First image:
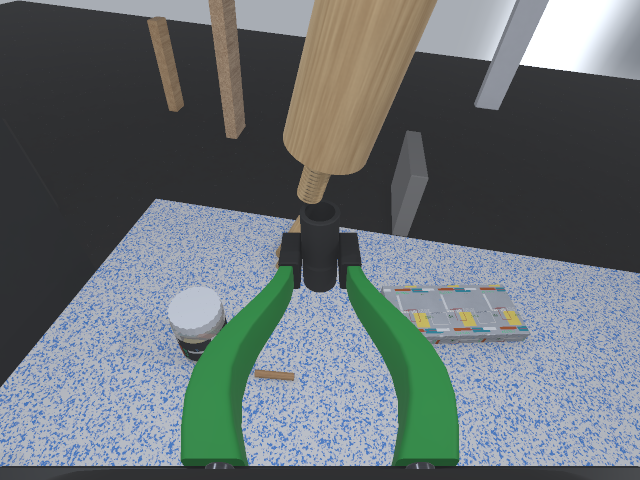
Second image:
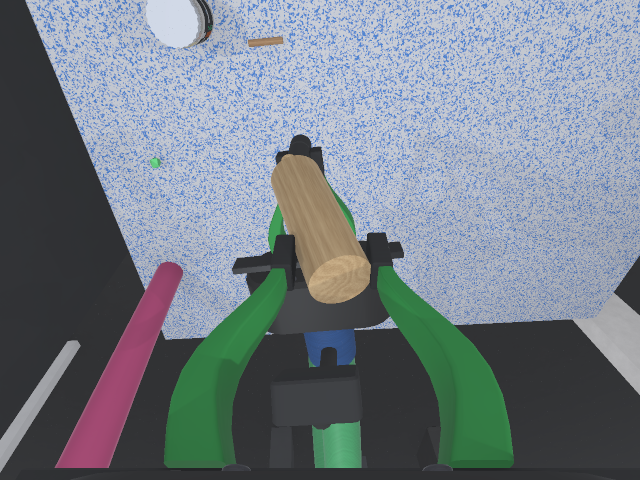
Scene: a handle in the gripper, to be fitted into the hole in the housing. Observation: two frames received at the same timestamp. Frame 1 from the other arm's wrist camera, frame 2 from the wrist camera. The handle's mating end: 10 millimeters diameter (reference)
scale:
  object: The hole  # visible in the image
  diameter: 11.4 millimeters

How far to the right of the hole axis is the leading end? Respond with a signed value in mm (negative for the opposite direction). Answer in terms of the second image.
-6

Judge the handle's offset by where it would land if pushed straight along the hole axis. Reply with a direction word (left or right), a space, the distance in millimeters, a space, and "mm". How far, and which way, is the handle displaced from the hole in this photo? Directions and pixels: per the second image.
left 6 mm

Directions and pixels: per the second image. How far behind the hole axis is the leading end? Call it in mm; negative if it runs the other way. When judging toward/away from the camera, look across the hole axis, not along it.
-4

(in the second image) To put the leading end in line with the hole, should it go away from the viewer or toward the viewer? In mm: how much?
Away, 4 mm

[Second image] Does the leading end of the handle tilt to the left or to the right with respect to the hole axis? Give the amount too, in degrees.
Left, 16°

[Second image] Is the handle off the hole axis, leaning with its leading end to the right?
No
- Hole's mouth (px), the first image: (319, 211)
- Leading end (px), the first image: (309, 195)
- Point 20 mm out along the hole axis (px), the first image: (319, 164)
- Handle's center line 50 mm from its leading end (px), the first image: (355, 58)
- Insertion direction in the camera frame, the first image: [0.00, 0.71, 0.70]
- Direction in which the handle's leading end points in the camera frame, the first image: [-0.26, 0.61, 0.75]
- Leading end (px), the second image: (288, 161)
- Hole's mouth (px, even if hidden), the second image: (297, 167)
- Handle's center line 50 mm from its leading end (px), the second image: (307, 205)
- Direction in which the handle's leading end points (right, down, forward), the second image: [-0.26, -0.61, 0.75]
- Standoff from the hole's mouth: 3 mm
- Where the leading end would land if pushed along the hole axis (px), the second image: (288, 159)
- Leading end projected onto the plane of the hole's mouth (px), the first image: (309, 201)
